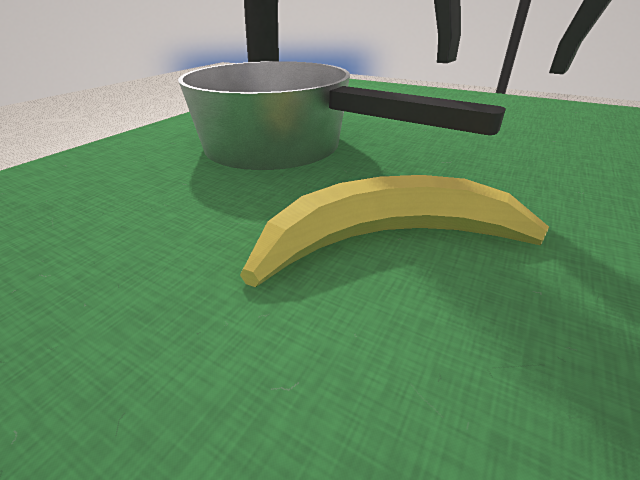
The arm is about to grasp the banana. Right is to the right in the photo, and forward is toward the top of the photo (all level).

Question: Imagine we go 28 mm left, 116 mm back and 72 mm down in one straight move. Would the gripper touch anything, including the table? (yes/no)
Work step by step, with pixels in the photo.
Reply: Path of the gripper's tip: (498, 66) to (497, 248)
Height above the table: 82 mm to 10 mm
After 42 mm, a finger hits the pan at (441, 106).
Answer: yes
